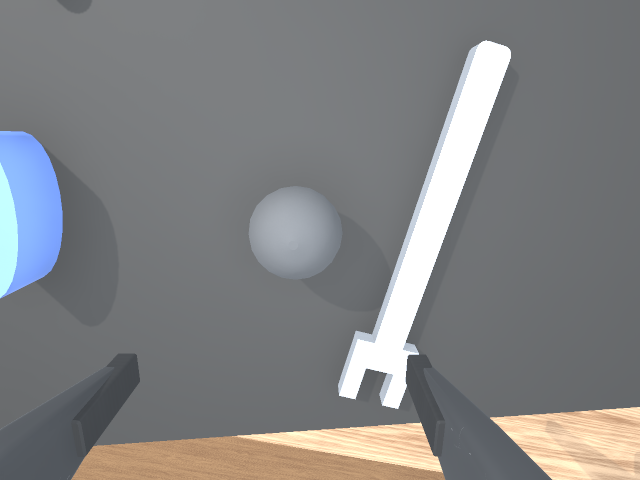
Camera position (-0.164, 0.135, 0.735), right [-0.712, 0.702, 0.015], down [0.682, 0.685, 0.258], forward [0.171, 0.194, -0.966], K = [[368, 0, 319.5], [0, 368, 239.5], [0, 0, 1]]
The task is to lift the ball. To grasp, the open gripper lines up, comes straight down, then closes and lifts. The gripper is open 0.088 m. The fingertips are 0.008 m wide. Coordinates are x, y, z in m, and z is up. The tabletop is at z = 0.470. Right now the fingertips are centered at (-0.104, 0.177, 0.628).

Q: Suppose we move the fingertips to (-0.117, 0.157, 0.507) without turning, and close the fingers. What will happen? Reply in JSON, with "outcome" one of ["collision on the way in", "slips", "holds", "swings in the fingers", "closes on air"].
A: {"outcome": "holds"}

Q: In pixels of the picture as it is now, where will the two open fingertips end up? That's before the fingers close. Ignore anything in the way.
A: (215, 221) and (355, 222)

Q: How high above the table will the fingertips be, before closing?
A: 0.037 m
